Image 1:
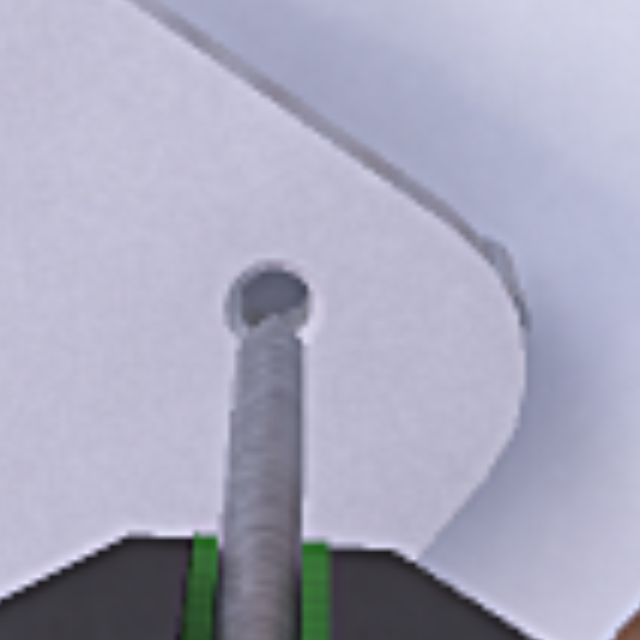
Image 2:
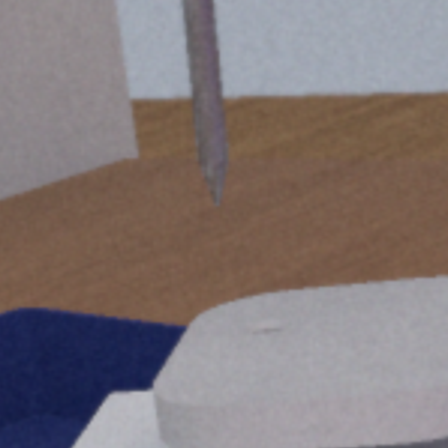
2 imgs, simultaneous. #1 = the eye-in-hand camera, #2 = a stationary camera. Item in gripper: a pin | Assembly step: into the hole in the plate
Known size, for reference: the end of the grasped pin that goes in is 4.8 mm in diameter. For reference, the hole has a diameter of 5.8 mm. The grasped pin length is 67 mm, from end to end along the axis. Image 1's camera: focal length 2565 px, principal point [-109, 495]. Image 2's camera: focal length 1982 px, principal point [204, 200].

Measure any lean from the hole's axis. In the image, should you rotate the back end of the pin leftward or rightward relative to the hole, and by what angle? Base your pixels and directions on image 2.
Leftward, 2.4°
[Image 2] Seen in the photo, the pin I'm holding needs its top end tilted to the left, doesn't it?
Yes
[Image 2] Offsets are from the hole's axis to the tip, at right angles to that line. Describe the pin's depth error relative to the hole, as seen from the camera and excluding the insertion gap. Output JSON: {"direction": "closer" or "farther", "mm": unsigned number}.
{"direction": "closer", "mm": 2.7}
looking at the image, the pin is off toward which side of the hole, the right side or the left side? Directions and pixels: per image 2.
the left side
